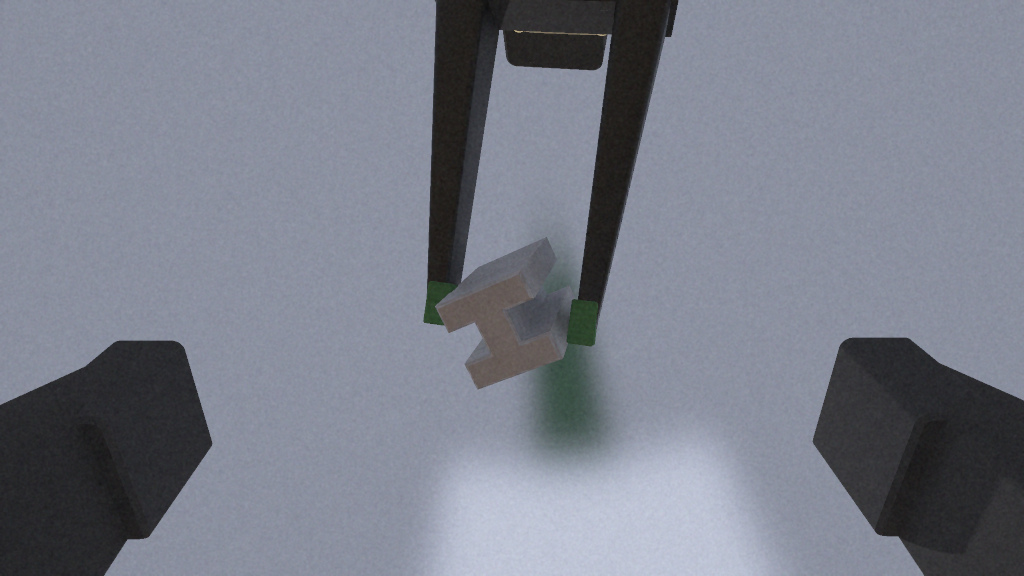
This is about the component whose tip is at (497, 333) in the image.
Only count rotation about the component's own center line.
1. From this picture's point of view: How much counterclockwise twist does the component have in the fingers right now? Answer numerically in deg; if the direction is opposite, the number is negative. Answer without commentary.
29.9

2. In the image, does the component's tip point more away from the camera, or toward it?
toward
